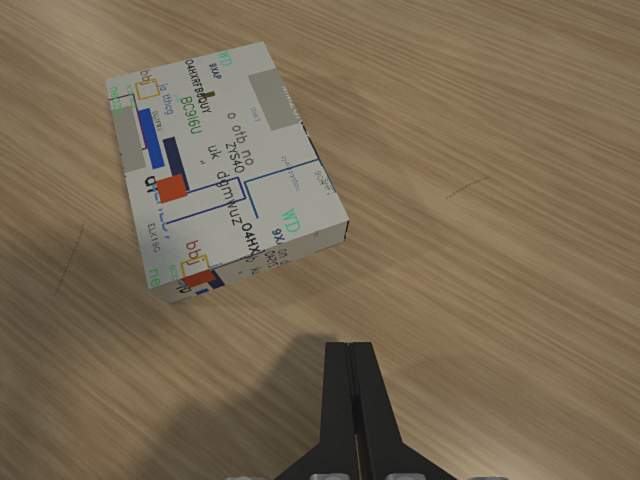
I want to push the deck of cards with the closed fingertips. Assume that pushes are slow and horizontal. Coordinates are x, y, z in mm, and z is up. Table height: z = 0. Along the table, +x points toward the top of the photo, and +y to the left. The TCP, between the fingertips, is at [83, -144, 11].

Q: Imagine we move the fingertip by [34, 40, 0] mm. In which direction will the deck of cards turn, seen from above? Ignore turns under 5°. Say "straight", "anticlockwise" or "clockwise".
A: clockwise

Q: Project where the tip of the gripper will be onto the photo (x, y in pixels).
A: [216, 247]
